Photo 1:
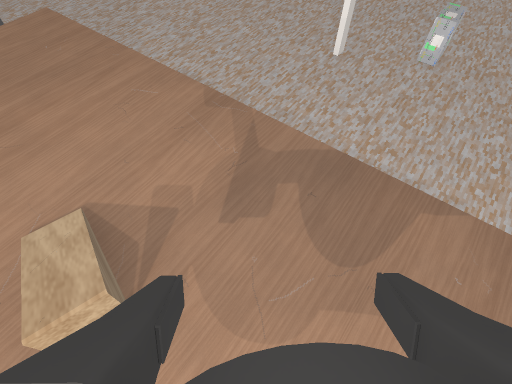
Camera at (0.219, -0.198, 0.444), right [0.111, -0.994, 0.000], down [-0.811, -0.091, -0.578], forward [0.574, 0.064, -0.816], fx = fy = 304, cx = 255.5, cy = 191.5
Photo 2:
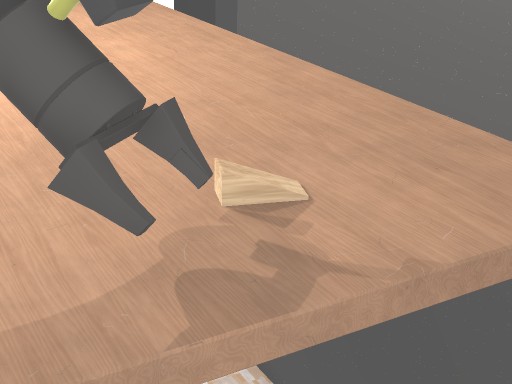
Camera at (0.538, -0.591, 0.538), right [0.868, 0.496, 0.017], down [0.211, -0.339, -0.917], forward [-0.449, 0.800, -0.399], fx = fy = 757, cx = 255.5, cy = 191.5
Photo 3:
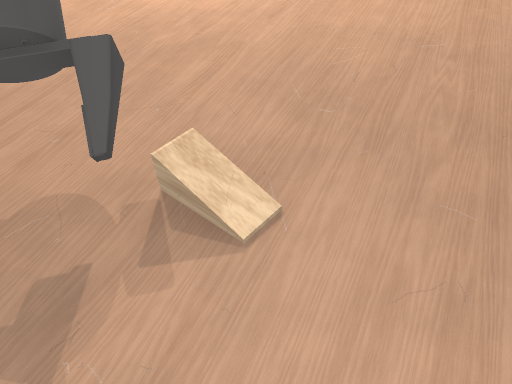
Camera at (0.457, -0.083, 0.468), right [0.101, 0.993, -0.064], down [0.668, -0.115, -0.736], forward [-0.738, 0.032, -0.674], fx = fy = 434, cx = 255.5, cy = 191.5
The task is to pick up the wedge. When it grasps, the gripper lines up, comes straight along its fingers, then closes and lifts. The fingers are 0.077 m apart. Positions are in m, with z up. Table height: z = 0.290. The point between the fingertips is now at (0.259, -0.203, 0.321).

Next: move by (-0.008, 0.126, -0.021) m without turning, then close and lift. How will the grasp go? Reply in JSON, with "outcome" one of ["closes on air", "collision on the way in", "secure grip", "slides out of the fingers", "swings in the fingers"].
{"outcome": "collision on the way in"}
